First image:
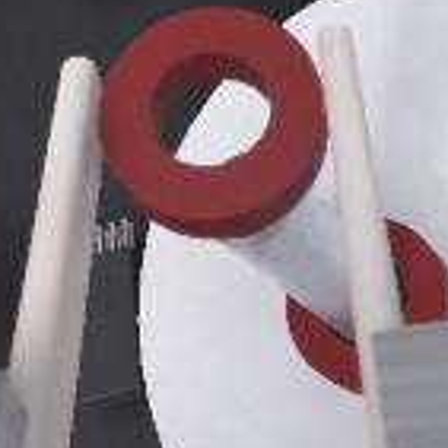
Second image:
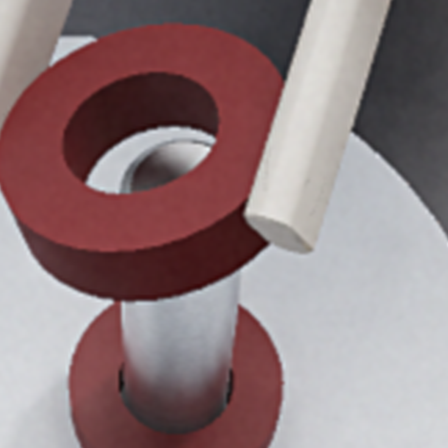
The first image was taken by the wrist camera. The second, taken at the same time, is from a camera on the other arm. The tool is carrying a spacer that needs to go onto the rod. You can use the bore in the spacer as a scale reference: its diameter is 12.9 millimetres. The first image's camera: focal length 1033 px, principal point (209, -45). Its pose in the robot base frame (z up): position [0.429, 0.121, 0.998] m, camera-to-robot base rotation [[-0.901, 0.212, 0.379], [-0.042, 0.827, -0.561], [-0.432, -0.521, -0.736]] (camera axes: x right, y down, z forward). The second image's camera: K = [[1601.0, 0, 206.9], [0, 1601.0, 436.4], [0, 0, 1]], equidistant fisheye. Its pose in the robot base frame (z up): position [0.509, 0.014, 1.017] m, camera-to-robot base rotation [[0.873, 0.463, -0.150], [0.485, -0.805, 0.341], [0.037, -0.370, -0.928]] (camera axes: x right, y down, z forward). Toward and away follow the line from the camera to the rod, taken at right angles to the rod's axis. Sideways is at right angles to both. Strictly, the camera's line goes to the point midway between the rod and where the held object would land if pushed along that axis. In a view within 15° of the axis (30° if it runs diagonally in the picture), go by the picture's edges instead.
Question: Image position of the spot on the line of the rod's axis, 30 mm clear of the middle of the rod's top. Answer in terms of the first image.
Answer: (111, 81)
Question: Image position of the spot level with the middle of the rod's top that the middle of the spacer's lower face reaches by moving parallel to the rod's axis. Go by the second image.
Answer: (158, 228)
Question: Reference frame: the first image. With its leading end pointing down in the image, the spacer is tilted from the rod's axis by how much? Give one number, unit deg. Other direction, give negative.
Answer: 10
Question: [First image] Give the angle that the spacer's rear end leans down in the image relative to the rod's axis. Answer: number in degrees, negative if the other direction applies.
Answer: -10
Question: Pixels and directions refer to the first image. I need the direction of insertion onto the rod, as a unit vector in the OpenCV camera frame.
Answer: [0.43, 0.52, 0.74]
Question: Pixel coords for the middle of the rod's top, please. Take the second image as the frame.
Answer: (185, 189)
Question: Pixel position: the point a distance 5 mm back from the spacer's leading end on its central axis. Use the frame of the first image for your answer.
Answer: (212, 114)
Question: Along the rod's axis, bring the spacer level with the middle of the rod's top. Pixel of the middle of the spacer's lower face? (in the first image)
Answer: (245, 157)
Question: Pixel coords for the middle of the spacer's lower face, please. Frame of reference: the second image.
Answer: (159, 185)
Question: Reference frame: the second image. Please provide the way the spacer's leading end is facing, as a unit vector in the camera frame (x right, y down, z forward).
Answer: [0.20, 0.51, 0.84]
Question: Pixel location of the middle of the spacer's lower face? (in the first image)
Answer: (219, 132)
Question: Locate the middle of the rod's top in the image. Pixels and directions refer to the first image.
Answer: (244, 195)
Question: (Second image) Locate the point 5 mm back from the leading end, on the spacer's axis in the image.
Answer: (145, 146)
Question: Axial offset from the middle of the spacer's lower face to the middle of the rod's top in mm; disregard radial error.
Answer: 7.3 mm
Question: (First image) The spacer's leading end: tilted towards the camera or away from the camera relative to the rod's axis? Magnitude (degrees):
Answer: 13° away
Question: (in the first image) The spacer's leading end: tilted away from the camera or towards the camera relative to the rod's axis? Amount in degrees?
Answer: 13° away
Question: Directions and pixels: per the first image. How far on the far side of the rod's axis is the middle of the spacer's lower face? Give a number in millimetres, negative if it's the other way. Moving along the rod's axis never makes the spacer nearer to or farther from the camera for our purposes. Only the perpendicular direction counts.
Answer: 3.2
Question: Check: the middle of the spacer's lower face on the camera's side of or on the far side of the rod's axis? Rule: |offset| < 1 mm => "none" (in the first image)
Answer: Far side
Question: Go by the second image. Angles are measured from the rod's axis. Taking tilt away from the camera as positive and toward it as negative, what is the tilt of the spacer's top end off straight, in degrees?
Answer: +10°
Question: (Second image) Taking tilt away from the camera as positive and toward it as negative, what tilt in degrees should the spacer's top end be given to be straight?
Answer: -10°
